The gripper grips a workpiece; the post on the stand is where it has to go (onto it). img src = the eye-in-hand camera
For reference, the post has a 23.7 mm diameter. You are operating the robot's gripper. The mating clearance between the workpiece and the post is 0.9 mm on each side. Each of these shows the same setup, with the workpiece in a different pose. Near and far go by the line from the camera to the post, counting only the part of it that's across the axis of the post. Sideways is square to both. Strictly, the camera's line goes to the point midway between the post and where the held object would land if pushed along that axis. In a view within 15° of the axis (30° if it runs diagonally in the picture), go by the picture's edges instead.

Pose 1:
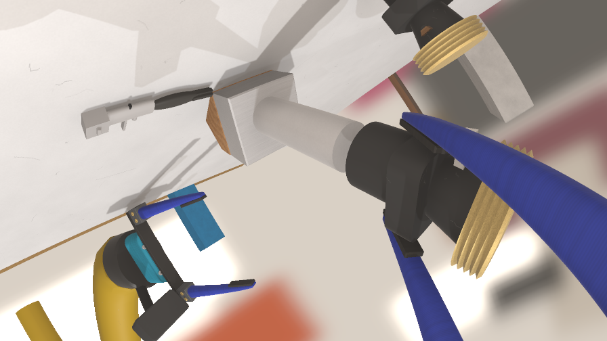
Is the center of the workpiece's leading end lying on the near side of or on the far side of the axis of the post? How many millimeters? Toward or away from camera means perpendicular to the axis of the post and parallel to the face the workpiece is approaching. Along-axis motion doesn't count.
0.1 mm to the far side
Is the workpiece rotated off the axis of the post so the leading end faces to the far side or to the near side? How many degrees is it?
0.1° to the near side
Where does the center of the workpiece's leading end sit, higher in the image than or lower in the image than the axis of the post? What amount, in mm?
0.1 mm lower
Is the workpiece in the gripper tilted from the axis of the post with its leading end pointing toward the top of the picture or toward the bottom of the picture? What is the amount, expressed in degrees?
0.3° down
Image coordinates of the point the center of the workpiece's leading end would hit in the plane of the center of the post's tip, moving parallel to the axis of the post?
(351, 147)

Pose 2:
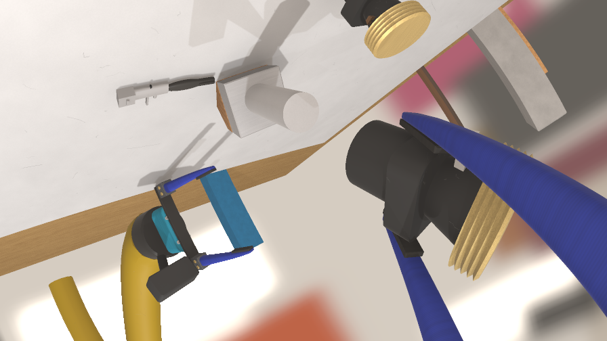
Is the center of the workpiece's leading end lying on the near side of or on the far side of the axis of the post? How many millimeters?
2.7 mm to the far side
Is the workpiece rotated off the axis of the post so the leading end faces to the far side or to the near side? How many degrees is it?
10.0° to the near side
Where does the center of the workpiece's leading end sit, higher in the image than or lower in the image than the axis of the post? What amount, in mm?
6.3 mm lower
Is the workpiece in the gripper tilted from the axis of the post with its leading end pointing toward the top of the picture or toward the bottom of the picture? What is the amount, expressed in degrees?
0.3° up
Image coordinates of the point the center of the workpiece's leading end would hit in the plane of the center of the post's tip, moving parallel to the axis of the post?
(301, 124)

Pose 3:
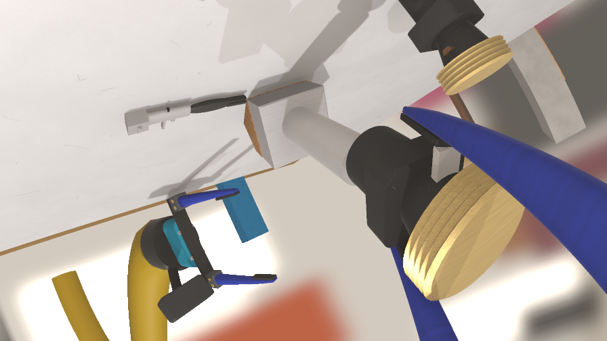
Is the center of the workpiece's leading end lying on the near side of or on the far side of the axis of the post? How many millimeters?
3.3 mm to the near side
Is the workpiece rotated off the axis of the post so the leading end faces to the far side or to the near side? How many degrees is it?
5.8° to the far side
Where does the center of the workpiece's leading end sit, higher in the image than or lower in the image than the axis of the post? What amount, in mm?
5.2 mm higher
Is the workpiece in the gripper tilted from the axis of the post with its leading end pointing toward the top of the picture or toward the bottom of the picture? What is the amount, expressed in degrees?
5.0° up
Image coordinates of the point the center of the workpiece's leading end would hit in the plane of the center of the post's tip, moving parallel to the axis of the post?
(363, 150)

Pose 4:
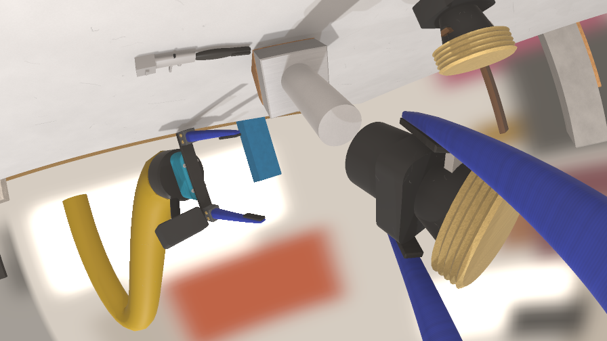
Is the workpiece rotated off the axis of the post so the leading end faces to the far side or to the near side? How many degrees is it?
2.1° to the far side
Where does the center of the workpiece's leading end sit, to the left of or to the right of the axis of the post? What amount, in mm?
2.0 mm right
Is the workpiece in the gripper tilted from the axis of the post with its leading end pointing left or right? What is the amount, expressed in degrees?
16.0° left
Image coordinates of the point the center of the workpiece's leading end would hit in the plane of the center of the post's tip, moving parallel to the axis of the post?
(344, 124)

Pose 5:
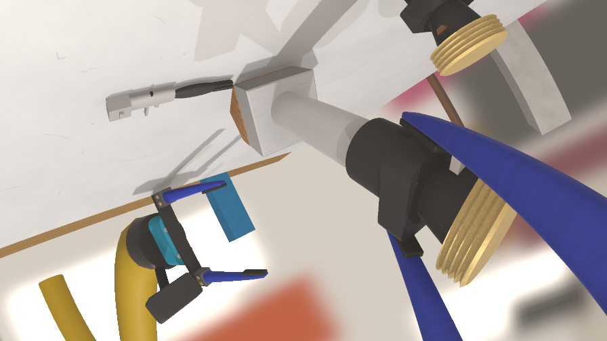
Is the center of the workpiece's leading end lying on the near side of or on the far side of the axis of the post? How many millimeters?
0.2 mm to the far side
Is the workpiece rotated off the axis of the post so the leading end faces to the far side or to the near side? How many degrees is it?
3.7° to the near side
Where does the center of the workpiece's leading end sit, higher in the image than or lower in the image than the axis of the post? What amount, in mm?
0.1 mm higher
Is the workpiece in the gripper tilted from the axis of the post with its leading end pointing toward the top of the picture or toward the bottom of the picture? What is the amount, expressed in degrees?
1.1° up
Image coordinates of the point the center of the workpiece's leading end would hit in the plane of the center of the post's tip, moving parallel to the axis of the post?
(357, 143)

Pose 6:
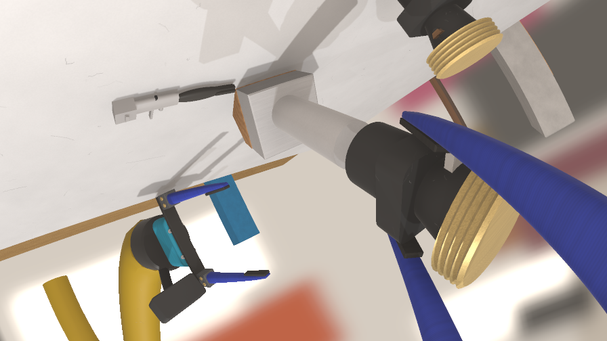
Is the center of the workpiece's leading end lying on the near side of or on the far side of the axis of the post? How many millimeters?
0.0 mm
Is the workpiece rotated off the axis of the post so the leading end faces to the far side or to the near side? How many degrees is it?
0.0°
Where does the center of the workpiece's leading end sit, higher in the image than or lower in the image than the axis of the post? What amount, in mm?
0.0 mm
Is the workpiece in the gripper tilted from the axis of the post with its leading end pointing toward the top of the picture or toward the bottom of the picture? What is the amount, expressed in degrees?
0.0°
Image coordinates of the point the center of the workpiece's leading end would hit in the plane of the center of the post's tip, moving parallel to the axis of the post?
(354, 145)

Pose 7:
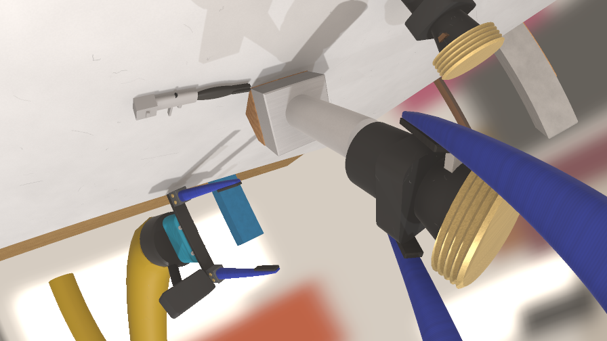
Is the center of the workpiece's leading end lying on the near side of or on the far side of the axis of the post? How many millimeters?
9.3 mm to the near side
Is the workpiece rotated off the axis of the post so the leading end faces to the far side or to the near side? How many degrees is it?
0.8° to the near side
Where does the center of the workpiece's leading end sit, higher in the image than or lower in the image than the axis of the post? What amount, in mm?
4.1 mm lower
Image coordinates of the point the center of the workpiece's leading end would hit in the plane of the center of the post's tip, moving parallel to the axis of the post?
(350, 143)

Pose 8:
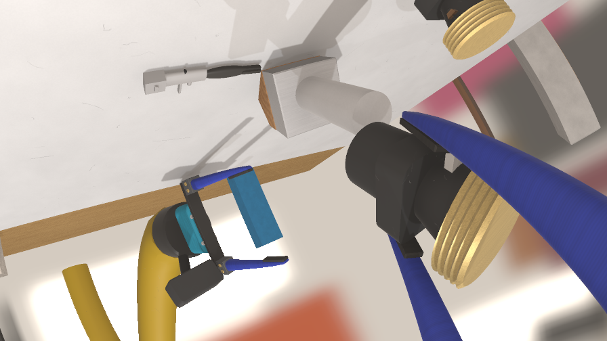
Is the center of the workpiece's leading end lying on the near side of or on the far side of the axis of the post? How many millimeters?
3.7 mm to the near side
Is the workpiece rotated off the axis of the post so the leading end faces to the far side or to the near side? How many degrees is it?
5.7° to the near side
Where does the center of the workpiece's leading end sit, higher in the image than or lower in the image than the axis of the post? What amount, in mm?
16.0 mm lower
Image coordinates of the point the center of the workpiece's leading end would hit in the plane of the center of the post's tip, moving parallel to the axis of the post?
(353, 144)
